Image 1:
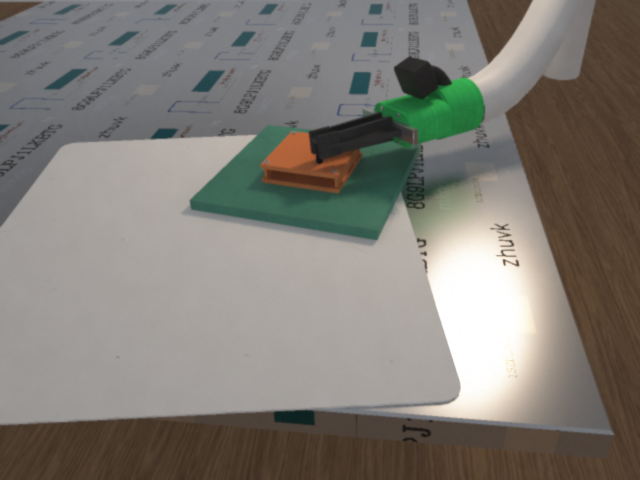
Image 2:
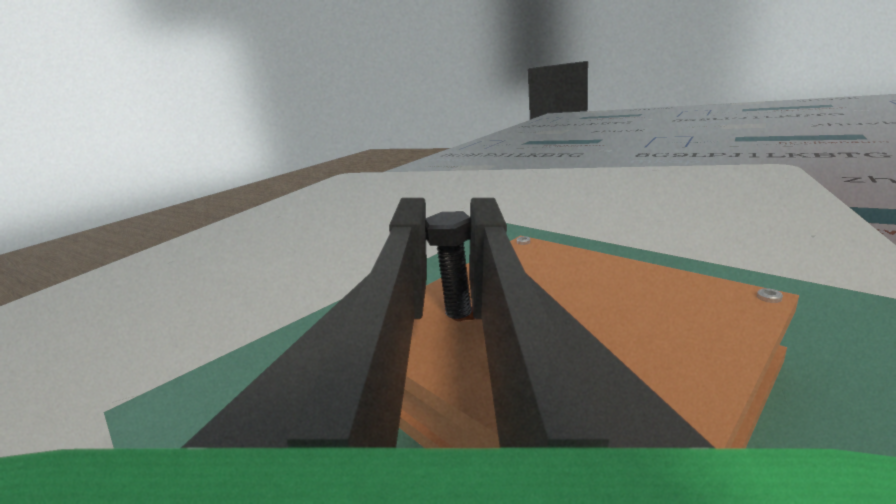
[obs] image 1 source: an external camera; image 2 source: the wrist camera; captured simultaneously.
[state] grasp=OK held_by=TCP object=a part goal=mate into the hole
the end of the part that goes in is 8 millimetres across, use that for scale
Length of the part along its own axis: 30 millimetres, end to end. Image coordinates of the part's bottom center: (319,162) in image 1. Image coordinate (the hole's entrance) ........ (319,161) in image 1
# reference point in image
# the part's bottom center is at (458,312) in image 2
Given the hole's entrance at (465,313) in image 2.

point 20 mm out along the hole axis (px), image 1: (318,144)
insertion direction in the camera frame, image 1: [0.03, 0.83, 0.55]
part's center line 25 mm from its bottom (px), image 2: (448,233)
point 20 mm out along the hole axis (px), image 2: (458,251)
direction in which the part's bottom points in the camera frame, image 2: [0.12, 0.91, 0.39]
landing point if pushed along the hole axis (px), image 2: (458,312)
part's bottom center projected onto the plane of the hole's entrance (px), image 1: (319,162)

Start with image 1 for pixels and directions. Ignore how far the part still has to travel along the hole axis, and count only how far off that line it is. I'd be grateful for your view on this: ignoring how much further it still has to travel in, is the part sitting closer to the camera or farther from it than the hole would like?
closer

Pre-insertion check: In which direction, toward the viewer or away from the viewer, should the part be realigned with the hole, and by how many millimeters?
Away from the viewer, 2 mm

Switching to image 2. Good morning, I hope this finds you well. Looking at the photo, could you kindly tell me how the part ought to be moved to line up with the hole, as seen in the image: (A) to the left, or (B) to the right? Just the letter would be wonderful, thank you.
B
